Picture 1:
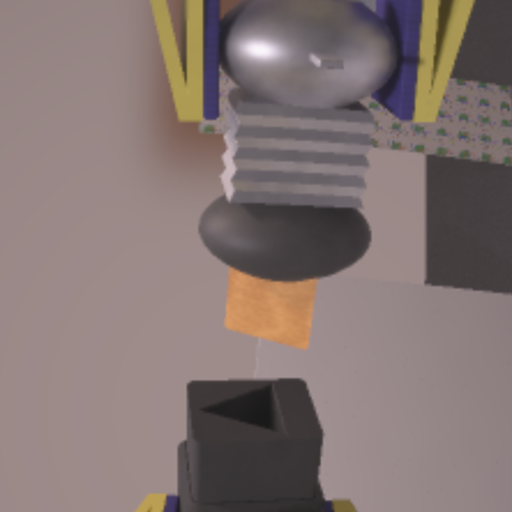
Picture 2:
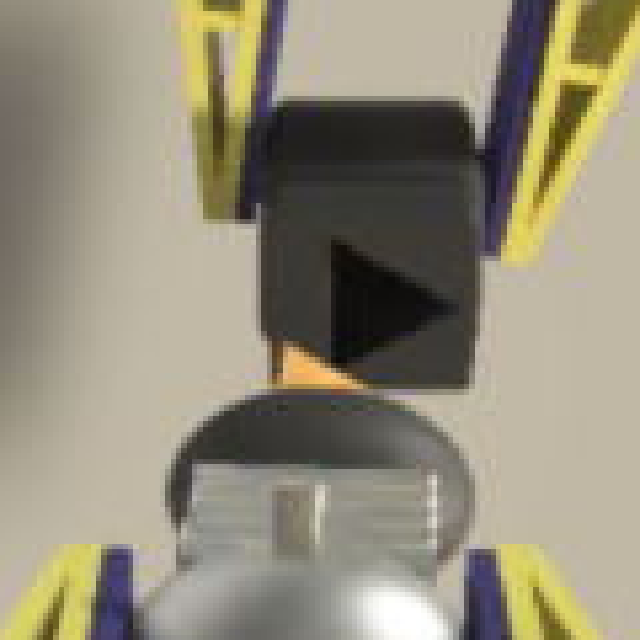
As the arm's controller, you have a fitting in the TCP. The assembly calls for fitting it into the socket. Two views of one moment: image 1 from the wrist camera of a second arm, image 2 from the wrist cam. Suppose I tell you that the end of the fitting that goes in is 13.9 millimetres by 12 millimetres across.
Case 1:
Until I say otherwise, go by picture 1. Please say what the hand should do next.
Tilt the fitting's rear end 2 deg to the left, pivoting on its tip. Shift the fitting 3 mm to the left and 7 mm toward the viewer. Then slide it straight in.
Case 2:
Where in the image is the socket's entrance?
[252, 408]
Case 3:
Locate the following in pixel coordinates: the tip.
[274, 329]
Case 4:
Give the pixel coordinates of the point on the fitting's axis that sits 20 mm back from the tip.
[288, 210]
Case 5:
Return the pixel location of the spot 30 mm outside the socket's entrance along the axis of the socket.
[263, 230]
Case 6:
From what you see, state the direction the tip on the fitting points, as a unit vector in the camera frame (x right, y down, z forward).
[-0.09, 0.84, 0.54]
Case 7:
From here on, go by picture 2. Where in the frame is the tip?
[330, 412]
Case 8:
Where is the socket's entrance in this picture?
[371, 307]
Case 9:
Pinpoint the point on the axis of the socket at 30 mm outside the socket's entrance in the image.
[373, 447]
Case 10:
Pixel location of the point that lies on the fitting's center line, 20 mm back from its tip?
[317, 516]
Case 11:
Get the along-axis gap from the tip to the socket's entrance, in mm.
11
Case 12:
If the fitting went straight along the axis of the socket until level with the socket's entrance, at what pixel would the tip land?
[332, 364]
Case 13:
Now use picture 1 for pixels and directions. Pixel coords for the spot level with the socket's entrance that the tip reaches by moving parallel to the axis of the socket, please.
[270, 387]
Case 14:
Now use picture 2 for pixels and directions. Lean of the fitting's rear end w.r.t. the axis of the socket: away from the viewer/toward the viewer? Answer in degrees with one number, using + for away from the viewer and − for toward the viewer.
0
